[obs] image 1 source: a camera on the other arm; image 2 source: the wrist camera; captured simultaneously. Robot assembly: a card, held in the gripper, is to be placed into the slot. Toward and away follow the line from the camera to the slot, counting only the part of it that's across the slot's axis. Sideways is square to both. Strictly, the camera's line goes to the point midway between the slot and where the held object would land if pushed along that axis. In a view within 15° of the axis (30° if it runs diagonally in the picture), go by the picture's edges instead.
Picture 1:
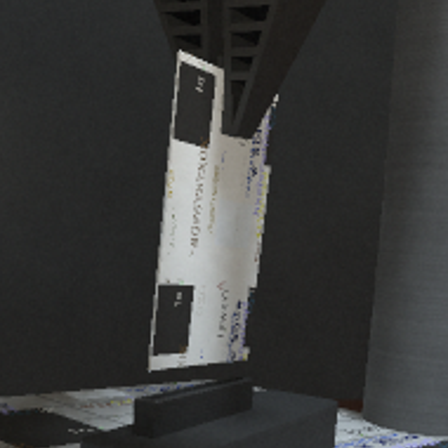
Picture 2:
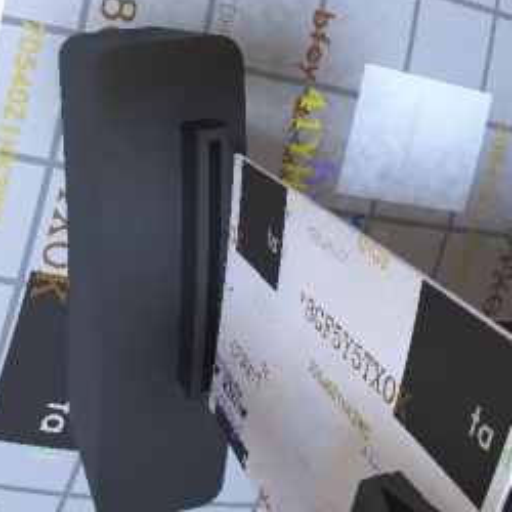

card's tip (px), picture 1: [202, 364]
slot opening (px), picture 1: [199, 387]
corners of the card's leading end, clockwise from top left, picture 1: [150, 370], [243, 359], [245, 359], [153, 370]
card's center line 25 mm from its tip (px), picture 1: [210, 284]
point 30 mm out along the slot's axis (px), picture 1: [206, 290]
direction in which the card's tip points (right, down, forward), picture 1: [-0.12, 0.98, 0.18]
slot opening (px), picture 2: [213, 273]
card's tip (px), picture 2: [225, 287]
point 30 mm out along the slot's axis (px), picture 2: [272, 334]
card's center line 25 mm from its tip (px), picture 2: [272, 344]
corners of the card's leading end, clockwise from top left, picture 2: [233, 160], [238, 160], [212, 398], [208, 399]
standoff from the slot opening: 7 mm
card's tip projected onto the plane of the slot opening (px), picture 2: [213, 275]
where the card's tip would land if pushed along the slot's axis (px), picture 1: [200, 387]
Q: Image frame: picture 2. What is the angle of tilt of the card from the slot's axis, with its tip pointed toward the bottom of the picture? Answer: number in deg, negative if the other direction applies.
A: -2.1
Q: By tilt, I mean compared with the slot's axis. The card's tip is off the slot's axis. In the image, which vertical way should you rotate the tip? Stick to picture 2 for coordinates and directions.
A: Down
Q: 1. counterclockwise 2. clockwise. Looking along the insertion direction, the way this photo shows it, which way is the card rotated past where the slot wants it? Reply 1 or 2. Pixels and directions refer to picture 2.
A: 2
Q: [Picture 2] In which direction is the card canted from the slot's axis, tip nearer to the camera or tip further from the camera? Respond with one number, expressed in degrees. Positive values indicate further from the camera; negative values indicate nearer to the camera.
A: 0.3
